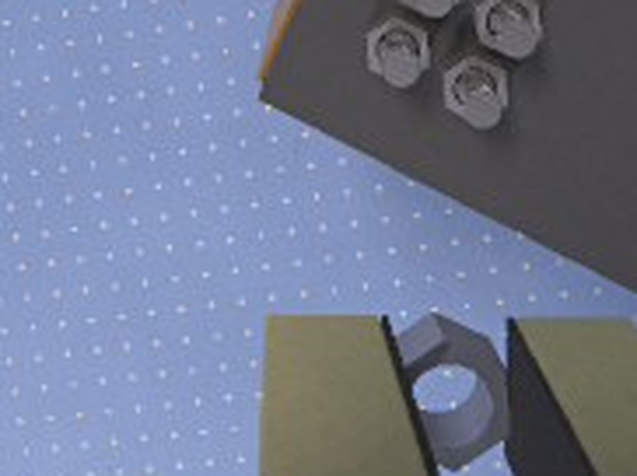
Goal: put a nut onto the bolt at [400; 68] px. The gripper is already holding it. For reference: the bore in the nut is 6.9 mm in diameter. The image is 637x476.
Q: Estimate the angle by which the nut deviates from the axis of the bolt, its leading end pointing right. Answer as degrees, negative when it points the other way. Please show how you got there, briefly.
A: Leading end at [437, 372]
10 mm back along its center line: [463, 443]
If it were straight, that would be at [447, 442]
The difference has a component of 16.1 px right
At about 12.91 px/mm, that's 16.1 / 12.91 = 1.2 mm
Its back end leans asin(1.2 / 10) = 7° that way, so its leading end points left
Answer: -7
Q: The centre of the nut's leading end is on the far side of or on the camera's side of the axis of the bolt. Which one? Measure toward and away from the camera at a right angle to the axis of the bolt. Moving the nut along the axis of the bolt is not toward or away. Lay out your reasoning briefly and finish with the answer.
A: Leading end at [437, 372], bolt at [400, 68]
Gap along the axis ≈ 76.8 mm
Pushed straight on, it lands at [396, 95]
Its miss has a component of 26.5 px away from the camera
Scale that way ≈ 6.55 px/mm
Offset = 26.5 / 6.55 = 4.0 mm
Answer: far side
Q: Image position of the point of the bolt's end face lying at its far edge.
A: [403, 87]
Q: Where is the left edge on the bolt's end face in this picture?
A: [381, 70]
